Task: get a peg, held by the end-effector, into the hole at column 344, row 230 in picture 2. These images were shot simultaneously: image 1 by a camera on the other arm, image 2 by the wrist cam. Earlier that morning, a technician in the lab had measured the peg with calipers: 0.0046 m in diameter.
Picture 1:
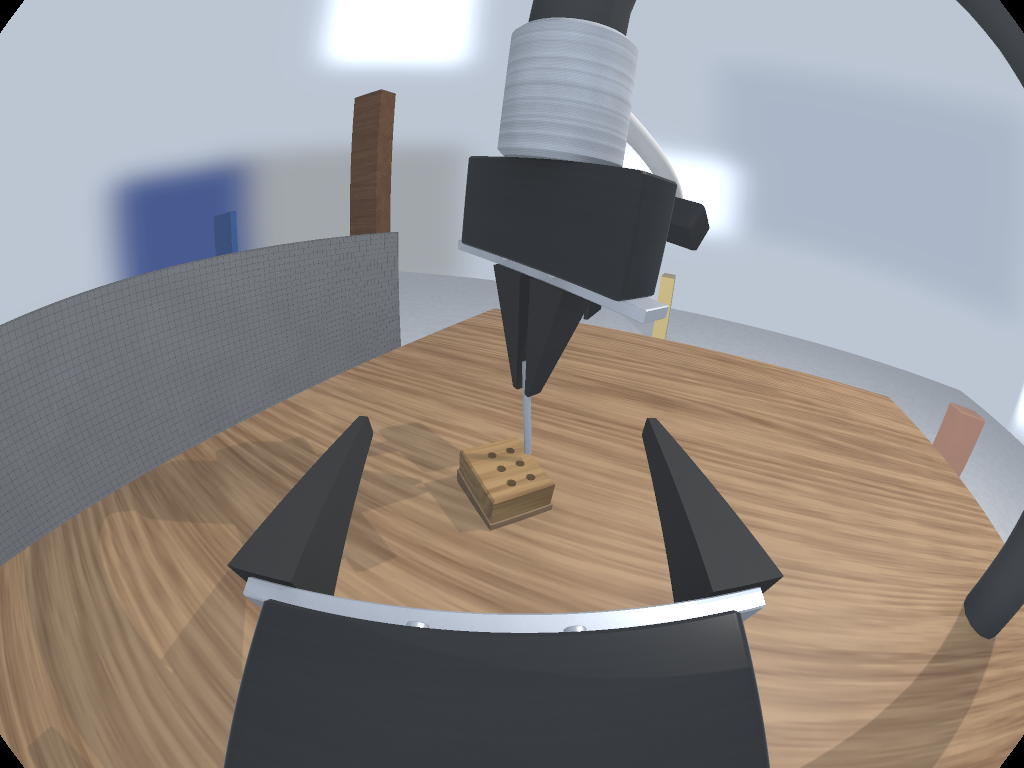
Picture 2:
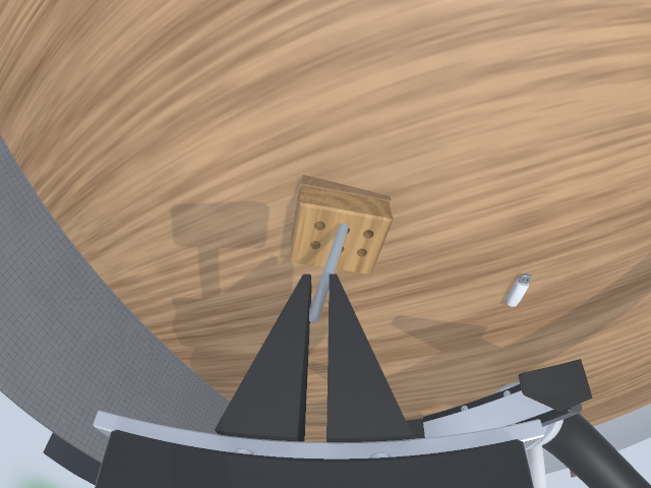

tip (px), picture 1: [527, 452]
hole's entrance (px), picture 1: [520, 463]
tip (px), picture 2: [343, 227]
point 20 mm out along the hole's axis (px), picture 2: [345, 254]
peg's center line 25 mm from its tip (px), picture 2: [332, 259]
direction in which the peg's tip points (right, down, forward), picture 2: [0.24, -0.61, 0.75]
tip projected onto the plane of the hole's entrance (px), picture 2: [343, 220]
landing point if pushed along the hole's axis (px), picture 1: [526, 459]
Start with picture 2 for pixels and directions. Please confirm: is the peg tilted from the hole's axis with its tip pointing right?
yes
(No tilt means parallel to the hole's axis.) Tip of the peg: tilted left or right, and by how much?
Right by 13°
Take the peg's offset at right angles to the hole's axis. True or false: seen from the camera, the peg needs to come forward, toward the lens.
False
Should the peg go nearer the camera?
No
